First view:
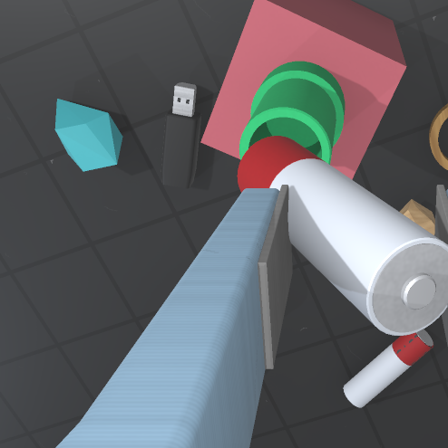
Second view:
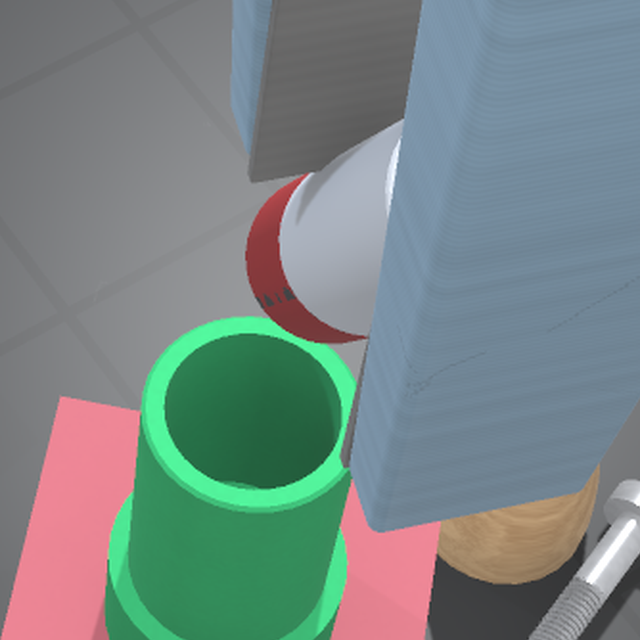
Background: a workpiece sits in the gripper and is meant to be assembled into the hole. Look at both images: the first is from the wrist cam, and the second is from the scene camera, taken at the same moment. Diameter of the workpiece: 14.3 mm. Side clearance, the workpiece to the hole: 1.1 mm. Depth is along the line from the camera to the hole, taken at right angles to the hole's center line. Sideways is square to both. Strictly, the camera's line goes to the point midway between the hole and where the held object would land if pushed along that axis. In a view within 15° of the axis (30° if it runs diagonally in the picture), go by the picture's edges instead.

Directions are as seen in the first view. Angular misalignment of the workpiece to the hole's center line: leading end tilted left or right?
Left
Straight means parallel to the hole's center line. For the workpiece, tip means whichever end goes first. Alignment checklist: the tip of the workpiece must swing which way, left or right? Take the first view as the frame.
right
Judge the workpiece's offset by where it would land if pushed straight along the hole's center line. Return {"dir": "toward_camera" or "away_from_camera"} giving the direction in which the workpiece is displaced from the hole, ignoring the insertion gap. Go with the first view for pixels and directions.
{"dir": "toward_camera"}
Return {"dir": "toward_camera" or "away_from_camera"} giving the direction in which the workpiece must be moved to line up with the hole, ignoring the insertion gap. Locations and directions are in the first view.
{"dir": "away_from_camera"}
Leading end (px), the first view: (273, 172)
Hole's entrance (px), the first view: (285, 153)
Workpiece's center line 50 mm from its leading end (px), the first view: (415, 289)
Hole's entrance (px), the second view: (253, 410)
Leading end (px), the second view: (329, 258)
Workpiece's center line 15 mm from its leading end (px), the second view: (370, 243)
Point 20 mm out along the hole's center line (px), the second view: (272, 296)
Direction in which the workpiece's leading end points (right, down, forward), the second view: [-0.13, 0.08, 0.99]
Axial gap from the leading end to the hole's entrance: 25 mm
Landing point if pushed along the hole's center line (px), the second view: (298, 406)
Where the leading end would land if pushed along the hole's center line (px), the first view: (286, 134)
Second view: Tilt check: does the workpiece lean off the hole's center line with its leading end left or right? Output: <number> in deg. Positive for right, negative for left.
-11
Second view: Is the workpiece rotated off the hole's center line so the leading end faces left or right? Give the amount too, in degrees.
Left, 11°
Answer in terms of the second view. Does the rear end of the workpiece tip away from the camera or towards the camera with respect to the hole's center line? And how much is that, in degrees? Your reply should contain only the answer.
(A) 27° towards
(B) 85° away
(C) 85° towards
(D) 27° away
A
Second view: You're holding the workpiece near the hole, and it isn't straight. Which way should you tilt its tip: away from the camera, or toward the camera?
toward
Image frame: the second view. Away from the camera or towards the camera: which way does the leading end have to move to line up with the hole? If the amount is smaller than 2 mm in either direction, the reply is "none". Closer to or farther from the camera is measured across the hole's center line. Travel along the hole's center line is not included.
none
